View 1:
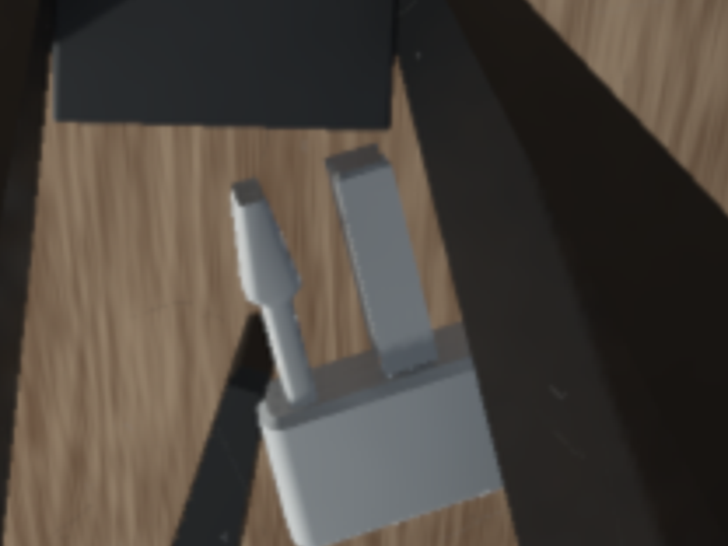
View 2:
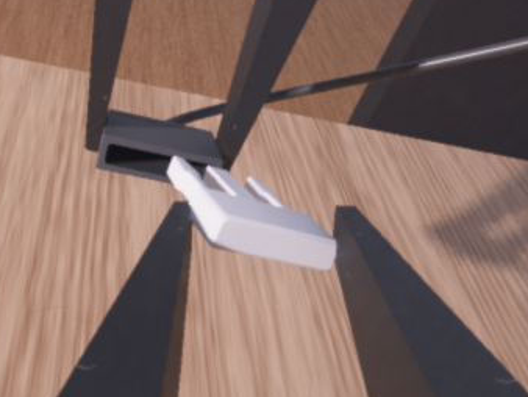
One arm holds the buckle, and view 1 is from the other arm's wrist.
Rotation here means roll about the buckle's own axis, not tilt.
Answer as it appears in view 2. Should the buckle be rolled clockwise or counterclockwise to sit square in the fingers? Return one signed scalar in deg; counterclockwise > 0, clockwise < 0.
+22.8

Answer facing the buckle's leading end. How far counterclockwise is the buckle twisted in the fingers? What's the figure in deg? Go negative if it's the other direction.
+22.8
